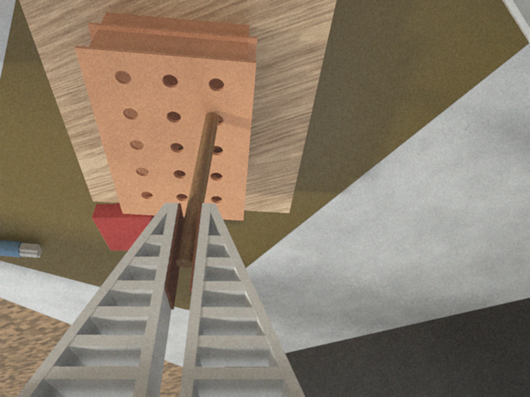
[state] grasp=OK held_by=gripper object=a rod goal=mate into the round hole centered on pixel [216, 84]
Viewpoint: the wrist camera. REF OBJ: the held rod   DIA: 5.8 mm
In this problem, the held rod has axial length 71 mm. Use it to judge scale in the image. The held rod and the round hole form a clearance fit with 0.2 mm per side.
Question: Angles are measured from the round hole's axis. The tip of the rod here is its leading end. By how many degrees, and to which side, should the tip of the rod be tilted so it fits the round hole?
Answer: 2° to the left
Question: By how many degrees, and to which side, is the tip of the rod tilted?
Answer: 2° to the right
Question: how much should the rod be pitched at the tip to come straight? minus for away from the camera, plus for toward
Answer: -2°
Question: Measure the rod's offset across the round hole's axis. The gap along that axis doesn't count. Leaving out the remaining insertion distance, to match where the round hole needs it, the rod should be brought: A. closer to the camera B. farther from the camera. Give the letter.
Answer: A
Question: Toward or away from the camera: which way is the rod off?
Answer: Away from the camera
